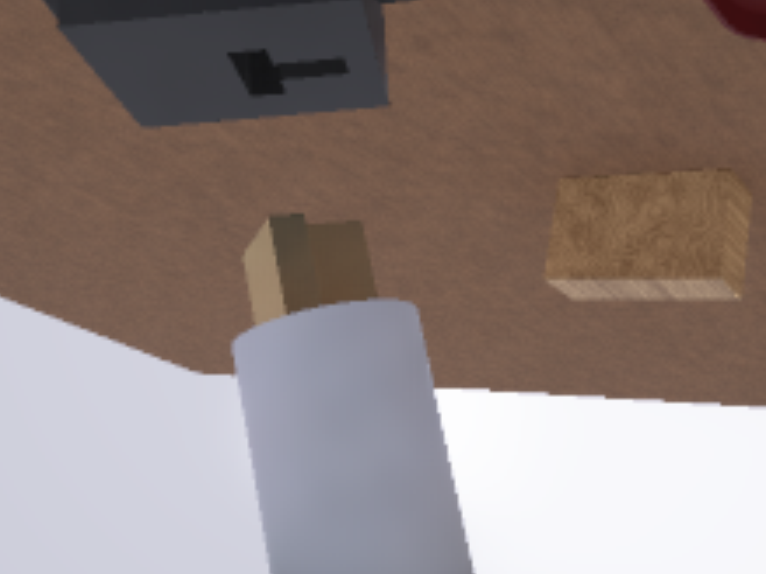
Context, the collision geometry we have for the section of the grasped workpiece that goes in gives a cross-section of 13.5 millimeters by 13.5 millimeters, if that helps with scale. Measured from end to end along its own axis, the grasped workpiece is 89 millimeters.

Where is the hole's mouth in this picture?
x=292, y=70
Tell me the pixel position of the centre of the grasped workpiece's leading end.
x=306, y=230
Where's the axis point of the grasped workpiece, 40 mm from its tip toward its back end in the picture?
x=368, y=551
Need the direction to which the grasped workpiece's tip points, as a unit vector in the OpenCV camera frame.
[-0.20, -0.94, 0.28]
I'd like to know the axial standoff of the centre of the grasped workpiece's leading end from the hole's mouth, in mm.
20.6 mm
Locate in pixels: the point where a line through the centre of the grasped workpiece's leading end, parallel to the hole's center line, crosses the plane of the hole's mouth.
x=300, y=79
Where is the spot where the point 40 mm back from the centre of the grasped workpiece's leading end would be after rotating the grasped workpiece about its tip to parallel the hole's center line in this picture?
x=318, y=558
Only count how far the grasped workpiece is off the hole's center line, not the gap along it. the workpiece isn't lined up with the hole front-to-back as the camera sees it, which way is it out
back, away from the camera
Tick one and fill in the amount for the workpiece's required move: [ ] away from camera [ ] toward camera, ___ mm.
Toward camera, 2.7 mm
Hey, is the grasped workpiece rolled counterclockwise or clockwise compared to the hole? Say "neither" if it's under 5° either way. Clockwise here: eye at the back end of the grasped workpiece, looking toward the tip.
Clockwise
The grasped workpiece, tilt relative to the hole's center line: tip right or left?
Left
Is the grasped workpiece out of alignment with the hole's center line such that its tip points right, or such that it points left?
Left
